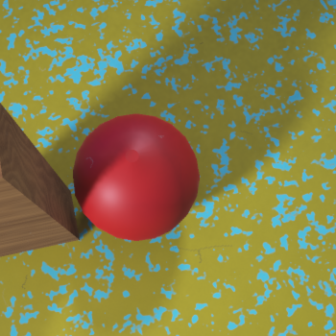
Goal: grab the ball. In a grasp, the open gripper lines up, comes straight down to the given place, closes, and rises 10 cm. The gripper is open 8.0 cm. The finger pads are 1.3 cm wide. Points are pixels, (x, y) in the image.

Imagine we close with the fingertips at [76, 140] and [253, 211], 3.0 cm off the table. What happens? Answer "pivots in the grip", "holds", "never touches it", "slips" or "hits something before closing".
holds
